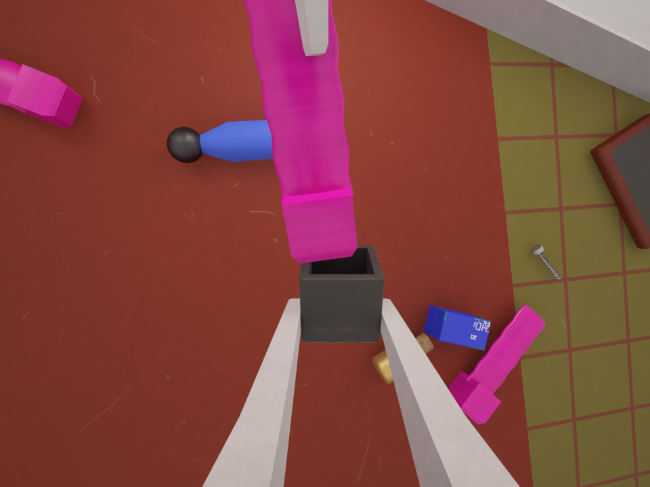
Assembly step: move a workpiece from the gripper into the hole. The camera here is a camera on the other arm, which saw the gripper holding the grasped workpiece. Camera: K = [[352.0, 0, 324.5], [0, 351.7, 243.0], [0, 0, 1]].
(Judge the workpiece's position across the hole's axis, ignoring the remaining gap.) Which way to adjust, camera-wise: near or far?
Far.

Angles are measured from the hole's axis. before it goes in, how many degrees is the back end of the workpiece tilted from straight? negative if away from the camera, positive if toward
+2.4°

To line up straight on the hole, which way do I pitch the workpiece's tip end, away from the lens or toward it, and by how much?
Toward the lens, 2.4°

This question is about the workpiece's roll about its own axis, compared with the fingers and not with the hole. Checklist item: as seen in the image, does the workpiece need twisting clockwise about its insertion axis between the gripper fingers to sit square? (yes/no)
No

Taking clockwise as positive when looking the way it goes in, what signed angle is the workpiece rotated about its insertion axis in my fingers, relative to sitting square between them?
21.4°

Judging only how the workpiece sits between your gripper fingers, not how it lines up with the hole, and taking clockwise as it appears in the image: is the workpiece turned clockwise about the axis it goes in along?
Yes

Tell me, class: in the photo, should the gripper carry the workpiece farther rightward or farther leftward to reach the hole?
It should carry it farther rightward.

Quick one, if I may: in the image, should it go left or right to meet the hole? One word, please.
right

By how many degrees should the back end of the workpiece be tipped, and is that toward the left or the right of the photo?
7.4°, toward the right.
